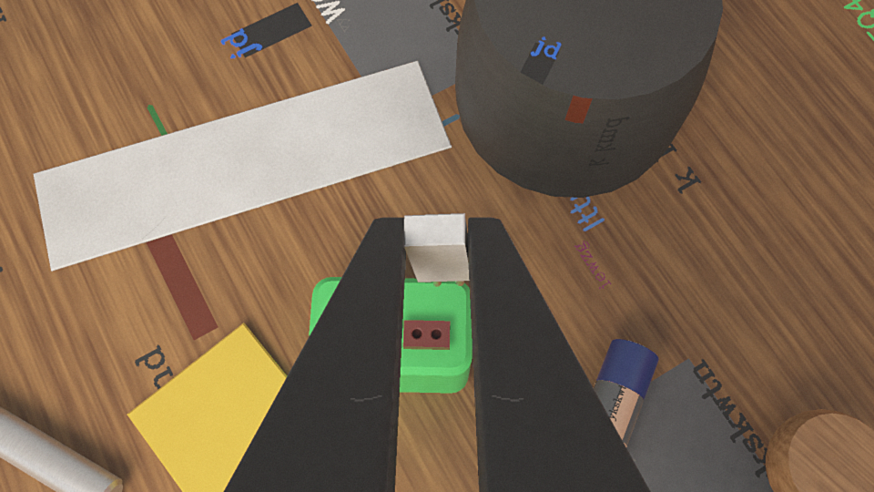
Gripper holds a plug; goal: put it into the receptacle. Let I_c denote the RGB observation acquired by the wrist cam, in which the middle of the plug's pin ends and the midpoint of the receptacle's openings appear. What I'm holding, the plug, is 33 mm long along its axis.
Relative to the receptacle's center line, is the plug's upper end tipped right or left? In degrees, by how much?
5° left

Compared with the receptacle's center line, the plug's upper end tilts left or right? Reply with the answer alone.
left

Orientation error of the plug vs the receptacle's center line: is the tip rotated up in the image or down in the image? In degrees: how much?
0°

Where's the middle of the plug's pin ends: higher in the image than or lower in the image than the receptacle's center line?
higher

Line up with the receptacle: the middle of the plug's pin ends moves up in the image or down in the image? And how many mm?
3.3 mm down
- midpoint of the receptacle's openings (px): [426, 333]
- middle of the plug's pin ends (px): [448, 282]
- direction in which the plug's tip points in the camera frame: [0.09, 0.34, 0.94]
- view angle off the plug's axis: 18°
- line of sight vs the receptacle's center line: 14°

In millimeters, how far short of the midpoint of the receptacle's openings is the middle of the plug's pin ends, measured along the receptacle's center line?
Can't tell exactly from nearly end-on: roughly 22 to 43 mm. A side view would help.
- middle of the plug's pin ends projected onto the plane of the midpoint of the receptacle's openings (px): [446, 321]
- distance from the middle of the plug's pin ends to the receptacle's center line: 6.2 mm
